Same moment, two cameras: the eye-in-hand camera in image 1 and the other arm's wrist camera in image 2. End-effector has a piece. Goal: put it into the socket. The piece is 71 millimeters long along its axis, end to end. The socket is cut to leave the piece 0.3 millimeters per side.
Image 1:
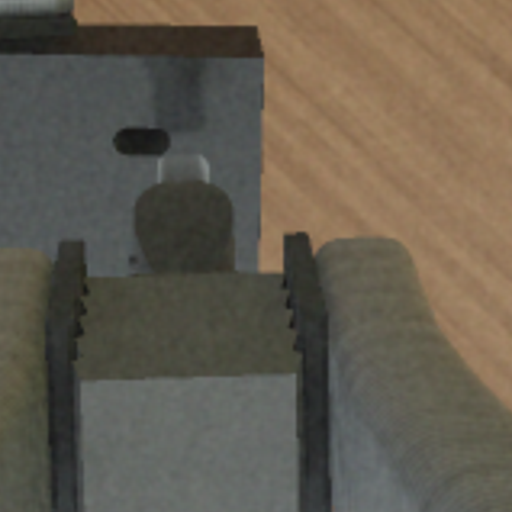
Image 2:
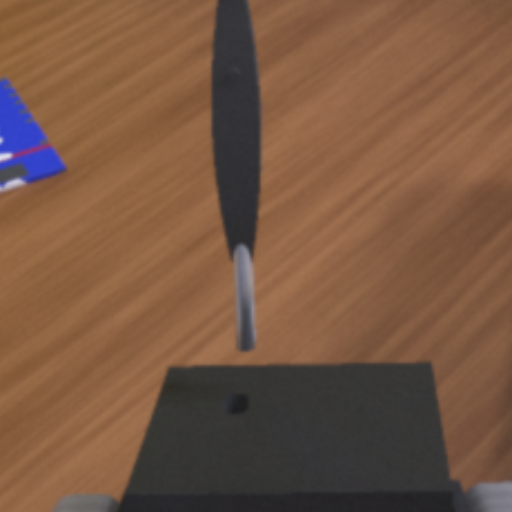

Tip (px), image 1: (181, 166)
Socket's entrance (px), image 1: (142, 141)
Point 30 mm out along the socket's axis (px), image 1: (137, 231)
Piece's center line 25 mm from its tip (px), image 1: (184, 243)
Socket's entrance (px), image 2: (235, 403)
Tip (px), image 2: (245, 344)
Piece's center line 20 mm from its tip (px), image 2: (238, 159)
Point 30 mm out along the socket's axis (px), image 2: (224, 120)
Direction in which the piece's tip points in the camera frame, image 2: [0.02, 0.97, 0.25]
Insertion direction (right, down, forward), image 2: [0.02, 0.97, 0.25]
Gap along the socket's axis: 5.2 mm
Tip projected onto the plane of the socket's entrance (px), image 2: (247, 390)
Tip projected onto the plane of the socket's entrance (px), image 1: (181, 152)
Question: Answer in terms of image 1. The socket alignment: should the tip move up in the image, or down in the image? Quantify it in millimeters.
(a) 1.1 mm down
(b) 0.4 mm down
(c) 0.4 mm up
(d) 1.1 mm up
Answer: d
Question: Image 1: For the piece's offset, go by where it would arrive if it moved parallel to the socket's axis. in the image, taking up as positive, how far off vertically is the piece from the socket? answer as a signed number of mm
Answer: -1.1 mm
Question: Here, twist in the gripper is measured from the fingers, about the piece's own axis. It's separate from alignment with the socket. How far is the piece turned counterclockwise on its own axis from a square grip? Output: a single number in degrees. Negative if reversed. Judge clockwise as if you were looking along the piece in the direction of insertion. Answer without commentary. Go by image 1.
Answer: 0.0
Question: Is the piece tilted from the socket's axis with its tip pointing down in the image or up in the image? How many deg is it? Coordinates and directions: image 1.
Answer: 0.1° down
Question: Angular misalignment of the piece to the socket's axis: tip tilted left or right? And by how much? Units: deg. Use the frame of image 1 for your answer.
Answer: 0.0°
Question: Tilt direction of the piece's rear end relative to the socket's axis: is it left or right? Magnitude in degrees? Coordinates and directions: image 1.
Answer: 0.0°
